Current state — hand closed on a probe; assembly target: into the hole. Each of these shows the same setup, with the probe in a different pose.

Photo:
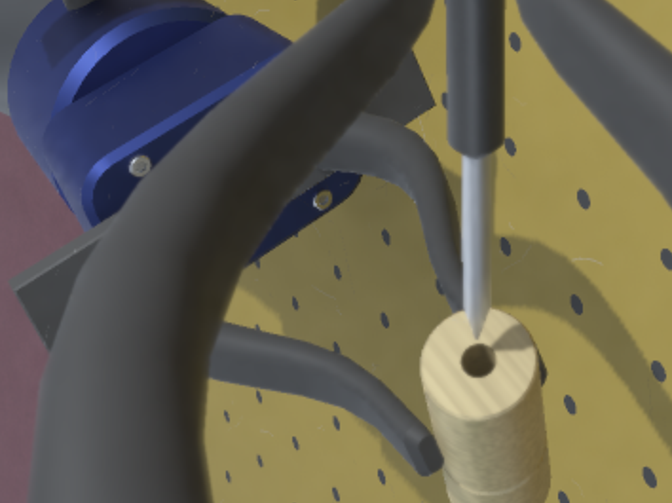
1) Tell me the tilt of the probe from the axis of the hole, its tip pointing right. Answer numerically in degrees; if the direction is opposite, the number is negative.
-7.4
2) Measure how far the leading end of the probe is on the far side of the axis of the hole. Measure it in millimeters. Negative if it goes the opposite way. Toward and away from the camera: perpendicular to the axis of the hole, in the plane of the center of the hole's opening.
2.0
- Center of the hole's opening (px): [478, 360]

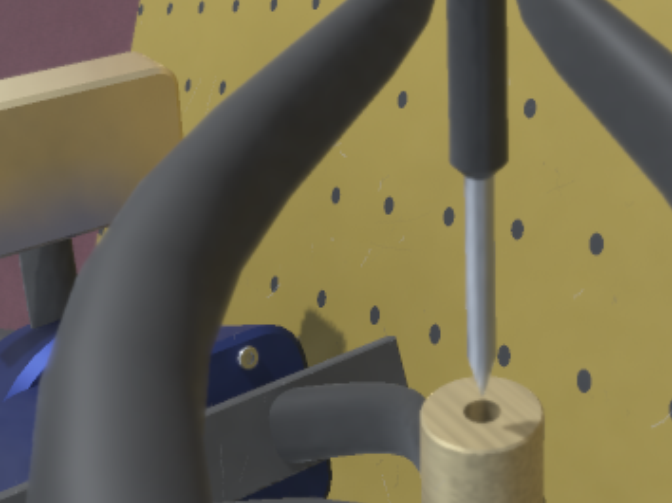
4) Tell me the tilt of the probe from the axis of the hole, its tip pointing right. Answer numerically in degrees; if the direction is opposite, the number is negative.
0.6
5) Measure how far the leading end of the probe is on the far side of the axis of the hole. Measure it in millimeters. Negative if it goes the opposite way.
-3.2
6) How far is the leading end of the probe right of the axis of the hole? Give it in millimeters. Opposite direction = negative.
0.0
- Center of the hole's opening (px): [482, 411]

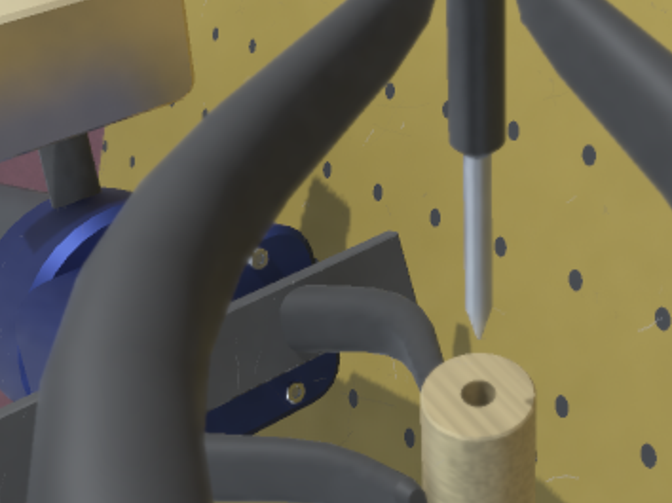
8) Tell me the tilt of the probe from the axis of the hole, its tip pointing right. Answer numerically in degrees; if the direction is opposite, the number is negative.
0.2
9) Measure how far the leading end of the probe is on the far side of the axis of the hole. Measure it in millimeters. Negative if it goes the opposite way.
-0.5
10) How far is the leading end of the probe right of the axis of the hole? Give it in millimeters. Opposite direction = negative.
0.1
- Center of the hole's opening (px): [478, 393]

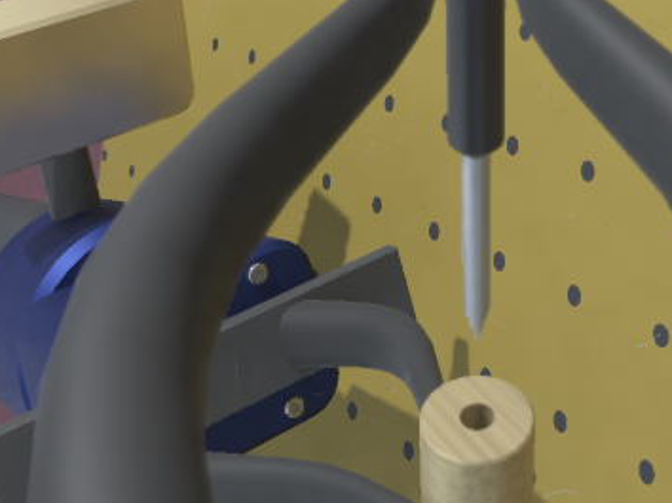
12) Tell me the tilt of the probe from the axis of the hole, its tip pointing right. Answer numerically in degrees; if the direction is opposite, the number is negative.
0.0
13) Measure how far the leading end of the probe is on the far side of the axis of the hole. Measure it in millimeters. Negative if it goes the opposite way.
0.0
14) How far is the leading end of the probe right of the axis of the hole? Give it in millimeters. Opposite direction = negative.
0.0
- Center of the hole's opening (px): [477, 416]

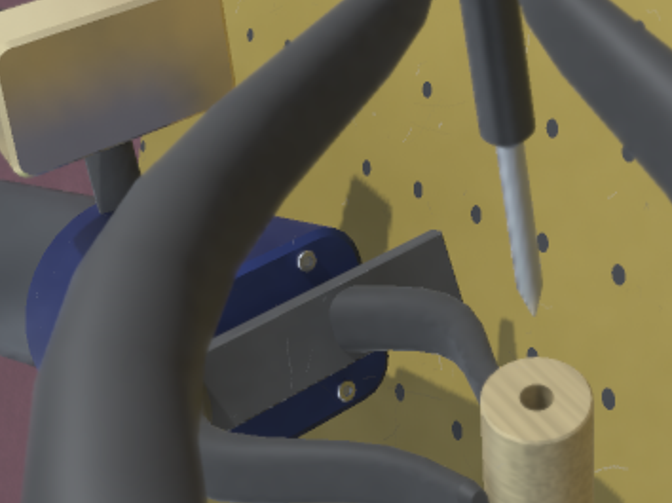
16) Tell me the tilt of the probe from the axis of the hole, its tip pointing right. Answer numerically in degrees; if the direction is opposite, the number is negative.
5.2
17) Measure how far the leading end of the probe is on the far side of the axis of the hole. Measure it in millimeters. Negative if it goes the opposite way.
0.6
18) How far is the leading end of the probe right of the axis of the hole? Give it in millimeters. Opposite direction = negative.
-0.1
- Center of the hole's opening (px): [536, 397]

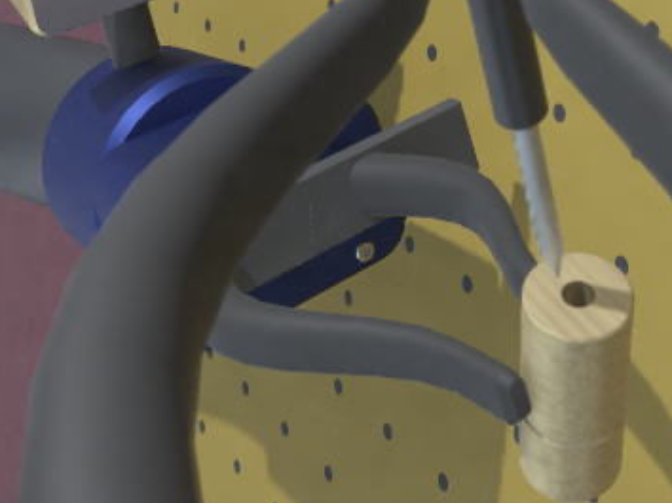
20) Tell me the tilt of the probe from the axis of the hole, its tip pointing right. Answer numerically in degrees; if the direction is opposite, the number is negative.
10.0
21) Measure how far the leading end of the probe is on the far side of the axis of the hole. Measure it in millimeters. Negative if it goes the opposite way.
0.8
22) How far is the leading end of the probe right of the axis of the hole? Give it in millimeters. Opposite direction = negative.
-3.4
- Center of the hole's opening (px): [578, 294]

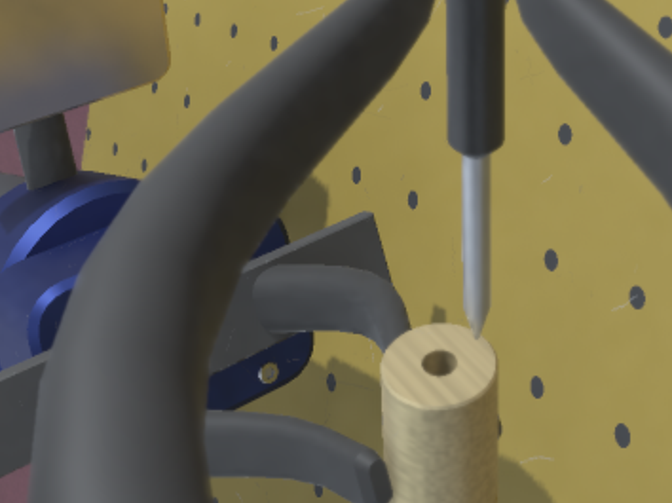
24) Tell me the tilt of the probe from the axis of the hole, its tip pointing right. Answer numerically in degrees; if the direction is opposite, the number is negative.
0.0
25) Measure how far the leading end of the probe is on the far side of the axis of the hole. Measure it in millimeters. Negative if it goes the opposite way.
-0.4
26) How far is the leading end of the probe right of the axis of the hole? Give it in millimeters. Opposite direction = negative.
5.7
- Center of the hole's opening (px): [439, 363]
